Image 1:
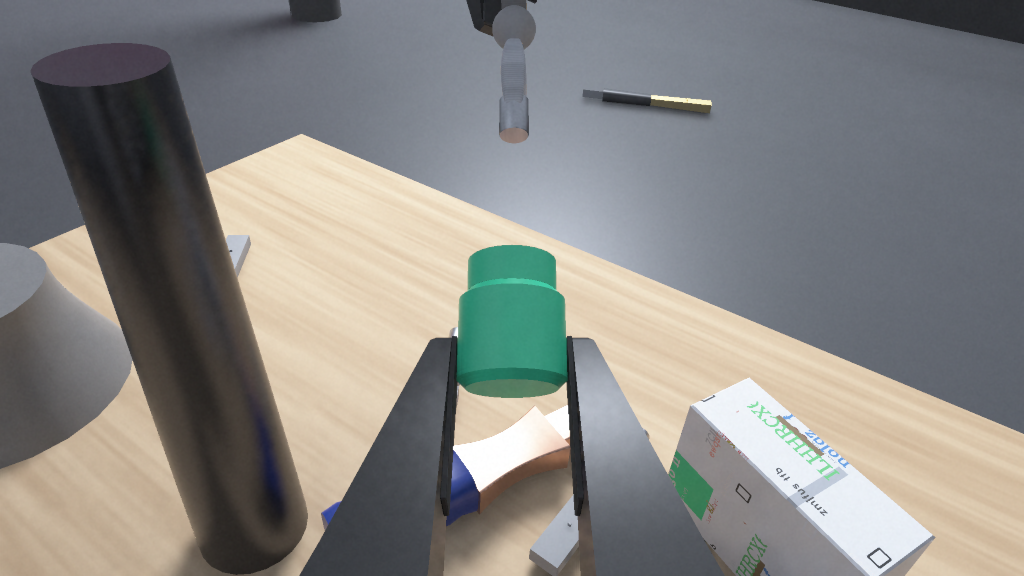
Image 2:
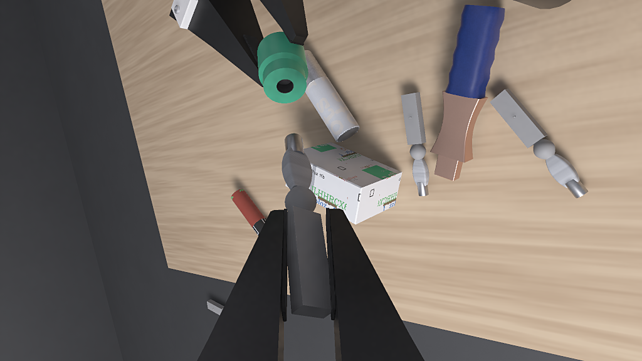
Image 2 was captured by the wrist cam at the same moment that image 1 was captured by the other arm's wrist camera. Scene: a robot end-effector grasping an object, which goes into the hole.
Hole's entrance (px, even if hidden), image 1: [512, 262]
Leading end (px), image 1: [513, 135]
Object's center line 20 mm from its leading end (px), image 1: [514, 55]
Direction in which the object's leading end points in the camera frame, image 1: [0.00, 0.94, -0.34]
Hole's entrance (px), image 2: [285, 86]
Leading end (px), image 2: [293, 139]
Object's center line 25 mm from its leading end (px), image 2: [300, 197]
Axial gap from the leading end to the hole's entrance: 28.4 mm
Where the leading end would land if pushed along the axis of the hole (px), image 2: [286, 88]
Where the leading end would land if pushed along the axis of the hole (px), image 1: [514, 264]

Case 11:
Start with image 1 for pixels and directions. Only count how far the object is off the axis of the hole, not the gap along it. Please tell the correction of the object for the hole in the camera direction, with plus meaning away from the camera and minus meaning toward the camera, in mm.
-1.0 mm

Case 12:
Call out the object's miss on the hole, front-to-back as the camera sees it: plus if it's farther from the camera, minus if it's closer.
+1.0 mm
